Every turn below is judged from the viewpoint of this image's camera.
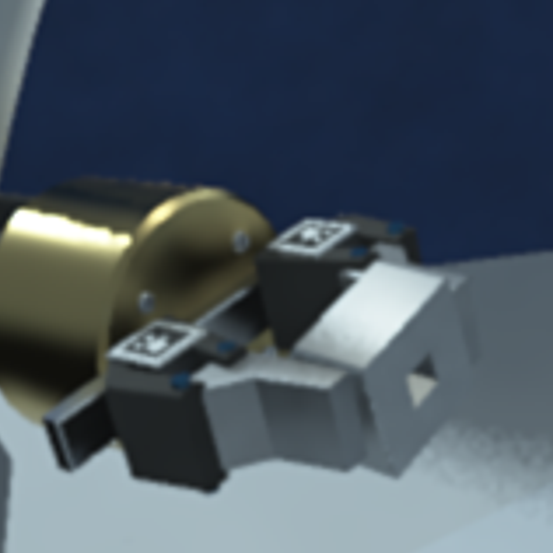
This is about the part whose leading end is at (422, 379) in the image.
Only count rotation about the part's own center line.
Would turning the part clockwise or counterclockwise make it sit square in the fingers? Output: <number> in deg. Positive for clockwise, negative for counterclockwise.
12
